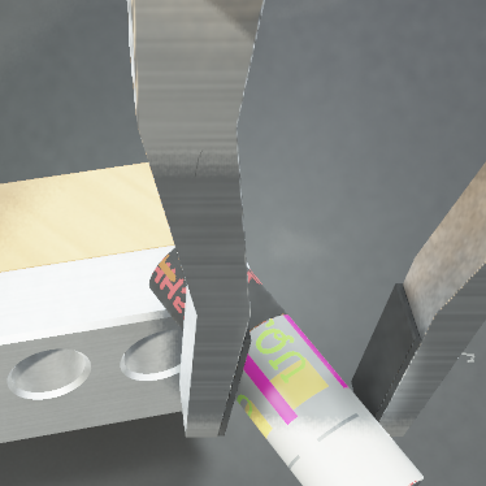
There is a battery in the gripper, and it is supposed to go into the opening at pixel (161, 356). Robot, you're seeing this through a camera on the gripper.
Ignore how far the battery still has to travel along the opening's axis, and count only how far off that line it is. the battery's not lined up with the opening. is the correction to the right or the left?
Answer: to the left

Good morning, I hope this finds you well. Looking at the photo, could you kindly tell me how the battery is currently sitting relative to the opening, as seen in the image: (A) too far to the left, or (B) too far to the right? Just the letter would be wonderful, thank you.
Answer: B

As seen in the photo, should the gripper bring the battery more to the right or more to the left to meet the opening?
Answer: It should bring it more to the left.

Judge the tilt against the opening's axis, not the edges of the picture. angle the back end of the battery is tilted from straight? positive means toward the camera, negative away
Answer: -14°

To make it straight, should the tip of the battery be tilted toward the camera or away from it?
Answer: The tip should be tilted 14° away from the camera.

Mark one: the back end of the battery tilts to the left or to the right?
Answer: right

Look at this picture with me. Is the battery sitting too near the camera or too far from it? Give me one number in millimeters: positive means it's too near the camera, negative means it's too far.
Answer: +31 mm

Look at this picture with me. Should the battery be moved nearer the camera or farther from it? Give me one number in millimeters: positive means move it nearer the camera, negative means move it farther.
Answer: -31 mm

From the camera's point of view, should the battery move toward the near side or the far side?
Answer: Toward the far side.
